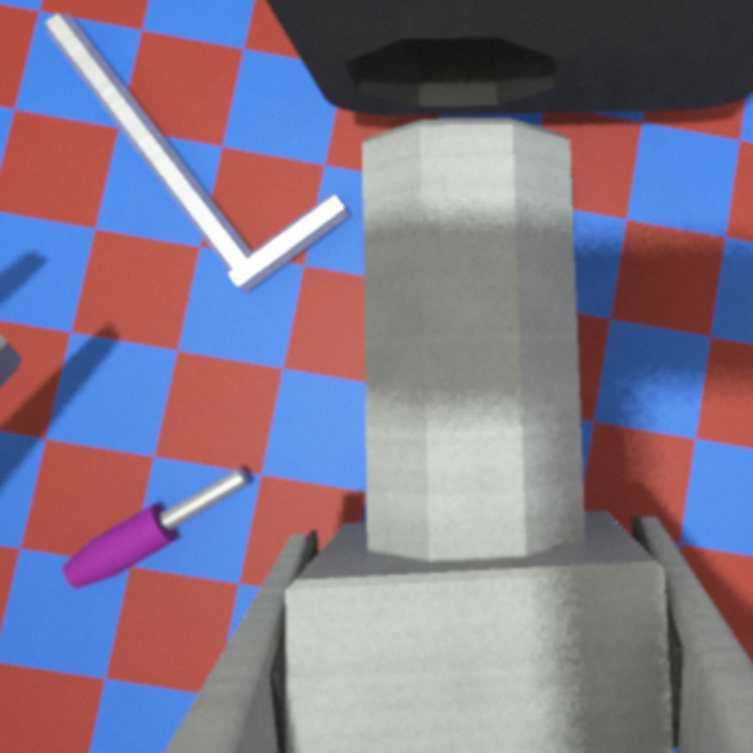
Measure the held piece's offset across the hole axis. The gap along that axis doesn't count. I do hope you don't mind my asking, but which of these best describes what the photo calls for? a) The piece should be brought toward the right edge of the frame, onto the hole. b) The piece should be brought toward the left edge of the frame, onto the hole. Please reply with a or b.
b

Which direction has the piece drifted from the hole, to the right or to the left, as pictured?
It has drifted to the right.

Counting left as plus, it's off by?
-1.8 mm
